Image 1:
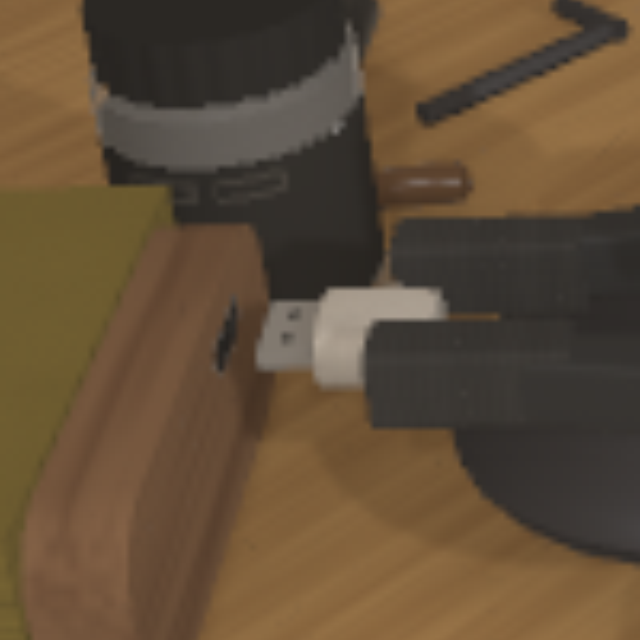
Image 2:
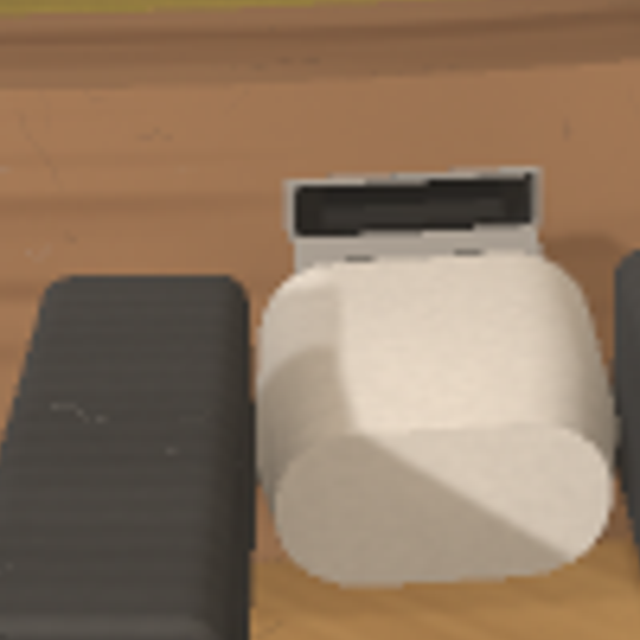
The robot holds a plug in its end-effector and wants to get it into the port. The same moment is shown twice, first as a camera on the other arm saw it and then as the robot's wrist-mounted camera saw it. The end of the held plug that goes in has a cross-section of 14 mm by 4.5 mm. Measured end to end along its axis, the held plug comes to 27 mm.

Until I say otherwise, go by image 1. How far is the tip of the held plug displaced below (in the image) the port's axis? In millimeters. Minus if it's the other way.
+0.2
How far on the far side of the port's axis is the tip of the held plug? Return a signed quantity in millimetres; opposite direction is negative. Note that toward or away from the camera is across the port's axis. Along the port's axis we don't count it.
-0.1
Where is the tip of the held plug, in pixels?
(265, 338)
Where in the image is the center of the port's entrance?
(226, 338)
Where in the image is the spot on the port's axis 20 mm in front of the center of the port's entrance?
(353, 335)
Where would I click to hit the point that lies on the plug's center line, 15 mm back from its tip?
(361, 336)
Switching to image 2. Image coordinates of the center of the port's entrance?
(414, 218)
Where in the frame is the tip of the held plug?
(415, 264)
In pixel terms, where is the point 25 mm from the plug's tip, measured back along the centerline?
(441, 486)
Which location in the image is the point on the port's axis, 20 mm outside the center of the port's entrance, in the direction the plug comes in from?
(431, 375)
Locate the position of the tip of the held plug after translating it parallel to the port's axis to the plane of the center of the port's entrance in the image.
(411, 220)
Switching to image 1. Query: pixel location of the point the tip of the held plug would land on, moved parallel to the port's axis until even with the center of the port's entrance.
(226, 339)
